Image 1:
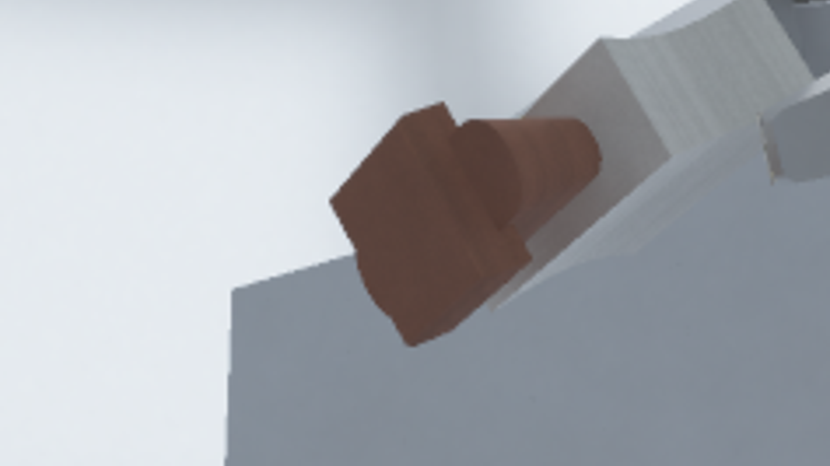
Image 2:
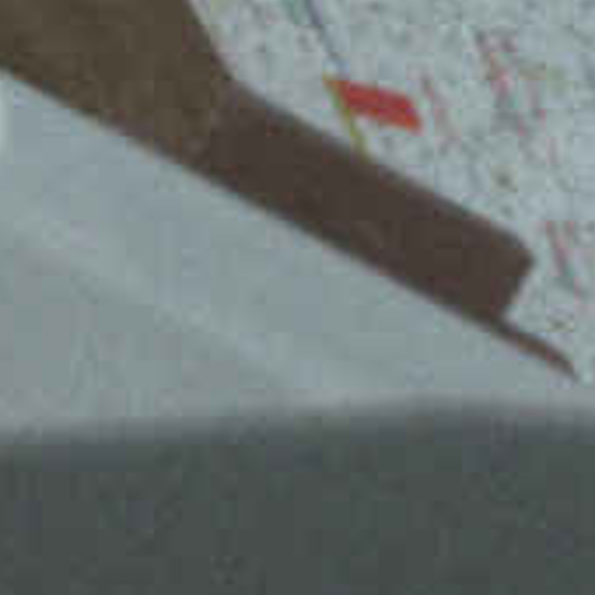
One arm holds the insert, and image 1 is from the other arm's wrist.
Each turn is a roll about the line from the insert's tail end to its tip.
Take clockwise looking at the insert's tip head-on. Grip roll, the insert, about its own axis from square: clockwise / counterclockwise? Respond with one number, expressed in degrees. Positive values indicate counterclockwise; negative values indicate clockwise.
28
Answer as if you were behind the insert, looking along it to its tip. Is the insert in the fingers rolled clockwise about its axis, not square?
Yes
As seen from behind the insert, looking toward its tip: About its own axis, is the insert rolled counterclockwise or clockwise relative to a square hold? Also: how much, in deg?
Clockwise, 28°
